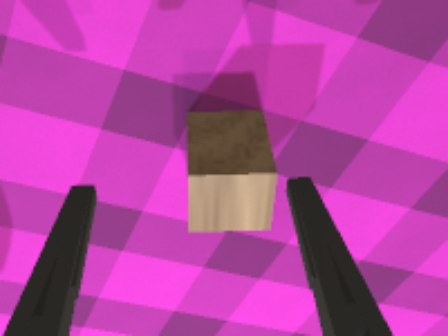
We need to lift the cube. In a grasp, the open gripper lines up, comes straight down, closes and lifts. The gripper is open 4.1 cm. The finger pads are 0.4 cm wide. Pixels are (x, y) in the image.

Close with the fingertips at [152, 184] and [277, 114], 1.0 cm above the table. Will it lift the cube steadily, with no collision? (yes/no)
no
